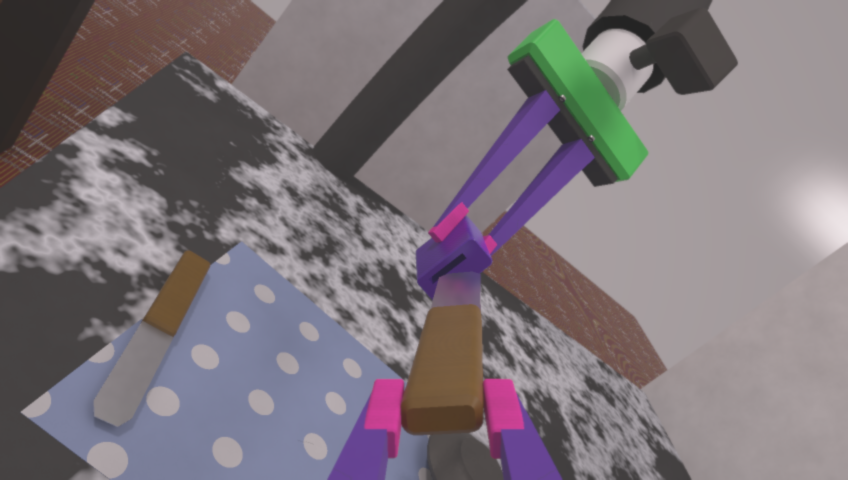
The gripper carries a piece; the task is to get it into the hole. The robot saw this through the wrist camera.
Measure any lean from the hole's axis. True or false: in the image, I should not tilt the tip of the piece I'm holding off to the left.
False

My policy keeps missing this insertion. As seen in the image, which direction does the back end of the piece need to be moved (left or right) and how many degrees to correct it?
Right, 5 degrees

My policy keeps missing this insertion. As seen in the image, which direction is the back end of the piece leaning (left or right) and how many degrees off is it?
Left, 5 degrees

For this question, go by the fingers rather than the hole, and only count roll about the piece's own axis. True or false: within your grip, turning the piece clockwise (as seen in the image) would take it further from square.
False

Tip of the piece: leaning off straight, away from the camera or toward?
Away

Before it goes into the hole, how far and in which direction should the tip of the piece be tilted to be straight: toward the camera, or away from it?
11° toward the camera

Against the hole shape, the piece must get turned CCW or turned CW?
CCW

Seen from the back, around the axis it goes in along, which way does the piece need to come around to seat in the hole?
Counterclockwise

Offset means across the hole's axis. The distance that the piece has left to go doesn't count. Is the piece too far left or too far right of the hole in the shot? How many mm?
Right, 6 mm
